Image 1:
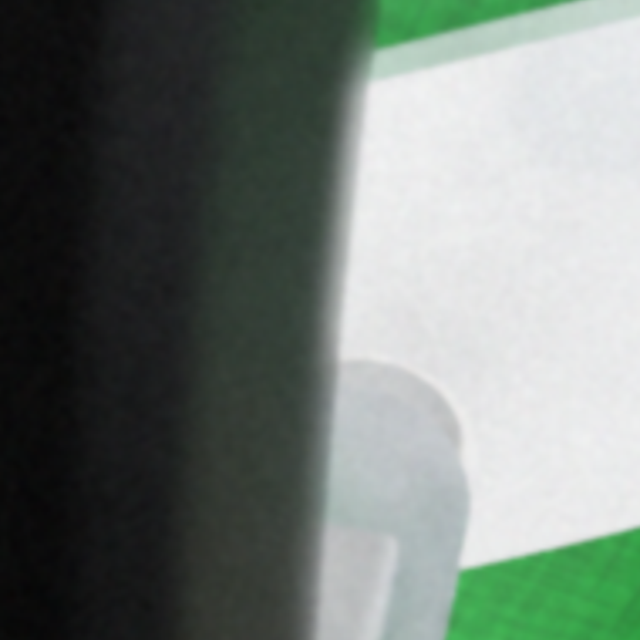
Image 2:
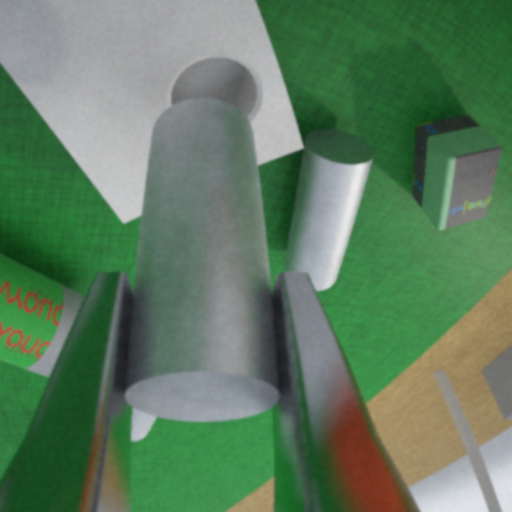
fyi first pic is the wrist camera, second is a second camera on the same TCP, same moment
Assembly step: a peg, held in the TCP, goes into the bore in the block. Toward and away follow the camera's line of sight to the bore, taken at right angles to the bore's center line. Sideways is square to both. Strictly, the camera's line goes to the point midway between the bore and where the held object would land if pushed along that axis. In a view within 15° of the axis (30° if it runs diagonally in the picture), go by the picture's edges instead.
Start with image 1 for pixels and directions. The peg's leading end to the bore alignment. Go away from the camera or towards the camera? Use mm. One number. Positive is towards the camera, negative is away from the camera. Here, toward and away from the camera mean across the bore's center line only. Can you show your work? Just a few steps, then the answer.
Image 1: leading end at (353, 497), bore at (363, 453)
Image 2: leading end at (202, 139), bore at (215, 98)
Let g be the gap along the axis, d the offset away from image 1's camera, and s the offset to the right in image 1
s ≈ -0.6 mm
In image 1 it looks 4.0 mm out along the axis: 0.51 g + 0.86 d = 4.0
In image 2 it looks -6.2 mm across the axis (right is positive): 0.9 d + 0.43 s = -6.2
Solving: g = 19.0 mm, d = -6.6 mm
=> -6.6
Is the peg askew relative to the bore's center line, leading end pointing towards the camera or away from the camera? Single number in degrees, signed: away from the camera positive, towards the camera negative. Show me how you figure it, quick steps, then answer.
Leading end at (353, 497)
10 mm back along its center line: (331, 541)
If it were straight, that would be at (346, 563)
The difference has a component of 17.7 px towards the camera
At about 9.91 px/mm, that's 17.7 / 9.91 = 1.8 mm
Its tail end leans asin(1.8 / 10) = 10° that way, so its leading end points away from the camera
=> 10
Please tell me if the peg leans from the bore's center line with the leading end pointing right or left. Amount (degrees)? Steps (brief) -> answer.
Leading end at (353, 497)
10 mm back along its center line: (331, 541)
If it were straight, that would be at (346, 563)
The difference has a component of 17.1 px left
At about 12.52 px/mm, that's 17.1 / 12.52 = 1.4 mm
Its tail end leans asin(1.4 / 10) = 8° that way, so its leading end points right
=> Right, 8°
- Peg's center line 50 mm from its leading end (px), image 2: (202, 367)
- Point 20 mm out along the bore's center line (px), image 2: (235, 137)
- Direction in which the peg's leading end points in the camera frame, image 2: [0.00, -0.90, 0.43]
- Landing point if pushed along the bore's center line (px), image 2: (188, 102)
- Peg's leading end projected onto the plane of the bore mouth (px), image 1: (363, 398)
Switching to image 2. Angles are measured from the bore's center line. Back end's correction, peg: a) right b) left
a
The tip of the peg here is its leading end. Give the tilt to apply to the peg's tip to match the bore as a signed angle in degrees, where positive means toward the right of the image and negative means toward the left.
-13°
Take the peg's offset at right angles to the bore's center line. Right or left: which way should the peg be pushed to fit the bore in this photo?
It should be pushed to the right.
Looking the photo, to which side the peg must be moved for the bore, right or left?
Right
